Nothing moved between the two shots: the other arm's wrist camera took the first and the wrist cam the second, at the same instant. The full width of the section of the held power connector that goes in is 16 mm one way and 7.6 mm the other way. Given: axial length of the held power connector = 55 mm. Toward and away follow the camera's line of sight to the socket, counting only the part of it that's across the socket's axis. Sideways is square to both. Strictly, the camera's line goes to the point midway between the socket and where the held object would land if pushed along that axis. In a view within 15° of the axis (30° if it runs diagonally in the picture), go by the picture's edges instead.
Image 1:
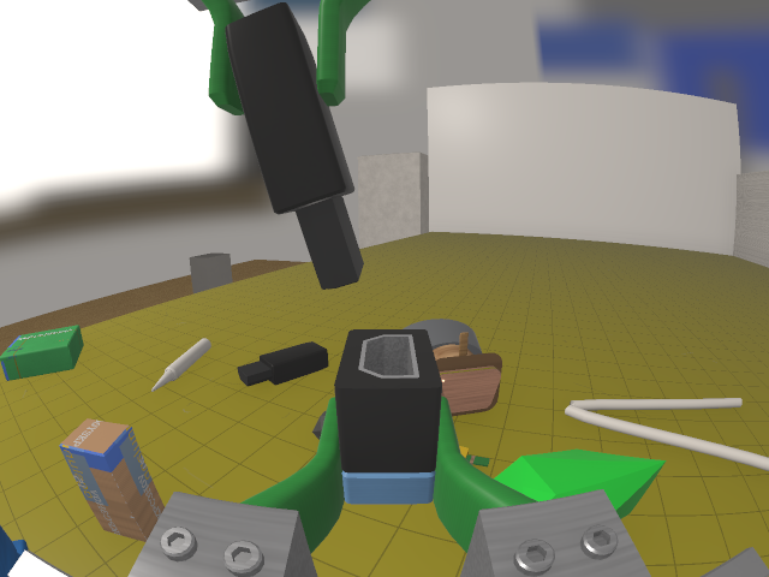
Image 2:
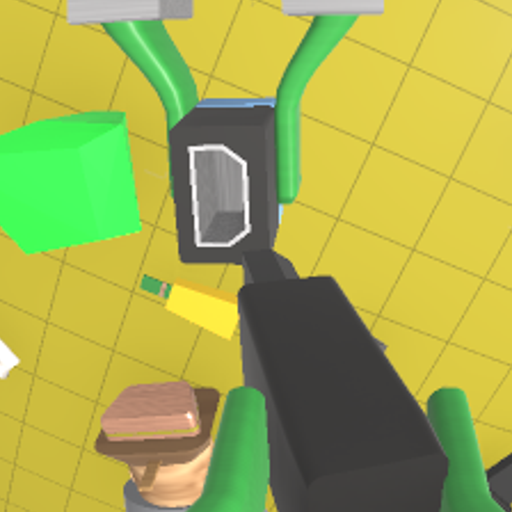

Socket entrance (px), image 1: (388, 353)
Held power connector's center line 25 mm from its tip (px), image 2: (303, 377)
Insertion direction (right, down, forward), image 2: [0.03, -0.32, 0.95]
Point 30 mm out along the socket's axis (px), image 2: (180, 272)
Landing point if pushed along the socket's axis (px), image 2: (274, 266)
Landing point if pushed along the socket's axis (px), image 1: (346, 328)
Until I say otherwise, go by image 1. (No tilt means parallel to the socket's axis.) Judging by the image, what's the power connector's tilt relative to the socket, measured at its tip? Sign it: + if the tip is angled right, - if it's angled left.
16°
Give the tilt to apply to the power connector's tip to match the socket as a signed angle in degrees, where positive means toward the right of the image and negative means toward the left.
-16°
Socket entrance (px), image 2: (220, 197)
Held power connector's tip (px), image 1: (344, 277)
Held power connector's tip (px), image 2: (268, 295)
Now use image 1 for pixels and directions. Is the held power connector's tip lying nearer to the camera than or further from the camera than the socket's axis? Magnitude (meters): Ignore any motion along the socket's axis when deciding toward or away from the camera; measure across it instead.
0.0132 m further
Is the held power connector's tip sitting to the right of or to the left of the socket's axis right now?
Left
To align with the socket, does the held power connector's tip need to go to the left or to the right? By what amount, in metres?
0.0079 m right
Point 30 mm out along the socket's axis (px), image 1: (386, 177)
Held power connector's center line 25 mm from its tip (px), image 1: (305, 158)
